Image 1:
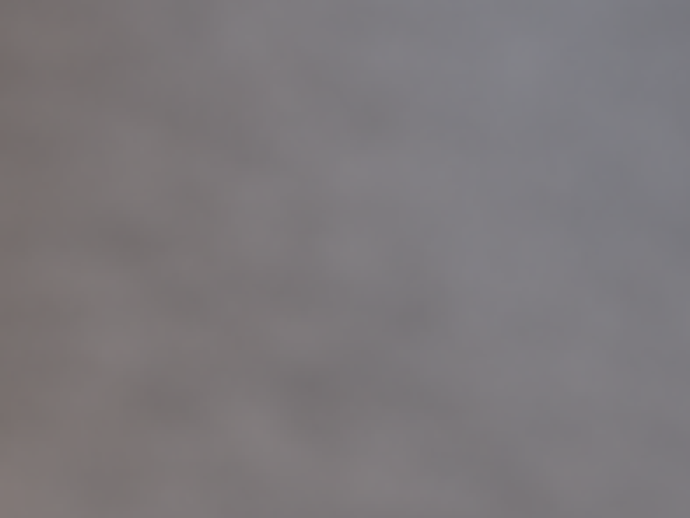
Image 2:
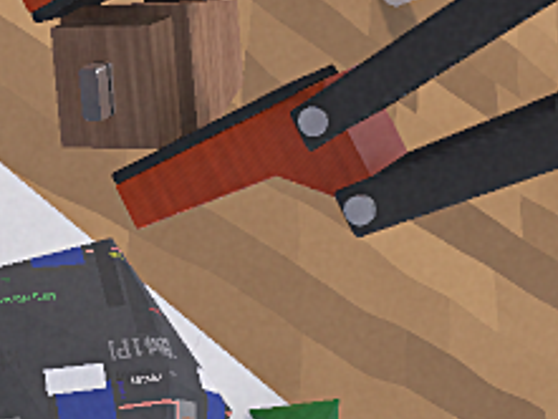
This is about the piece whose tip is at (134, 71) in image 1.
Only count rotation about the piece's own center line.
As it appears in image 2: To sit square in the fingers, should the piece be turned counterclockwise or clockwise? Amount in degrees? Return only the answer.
26° counterclockwise
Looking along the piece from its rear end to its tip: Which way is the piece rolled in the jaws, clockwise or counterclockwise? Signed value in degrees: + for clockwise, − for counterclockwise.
-26
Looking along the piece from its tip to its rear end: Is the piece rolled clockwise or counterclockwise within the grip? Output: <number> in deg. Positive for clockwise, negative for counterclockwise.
26
